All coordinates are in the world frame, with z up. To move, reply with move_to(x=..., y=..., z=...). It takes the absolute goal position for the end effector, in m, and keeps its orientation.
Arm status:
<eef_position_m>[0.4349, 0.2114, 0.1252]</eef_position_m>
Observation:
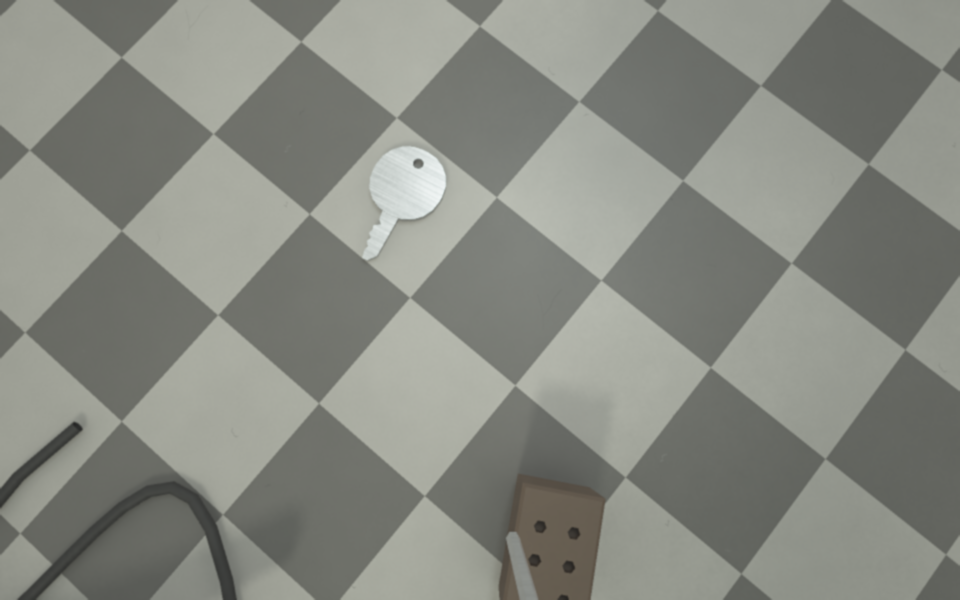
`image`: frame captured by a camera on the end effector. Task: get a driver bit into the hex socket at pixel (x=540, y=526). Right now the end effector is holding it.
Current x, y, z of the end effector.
[0.4349, 0.2114, 0.1252]

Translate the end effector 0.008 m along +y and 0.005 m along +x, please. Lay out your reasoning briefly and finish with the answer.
Now at [0.4349, 0.2114, 0.1252]
Move by [0.0050, 0.0080, 0.0000]
x: 0.4349 + 0.0050 = 0.4399
y: 0.2114 + 0.0080 = 0.2194
z: 0.1252 + 0.0000 = 0.1252
Answer: move_to(x=0.4399, y=0.2194, z=0.1252)
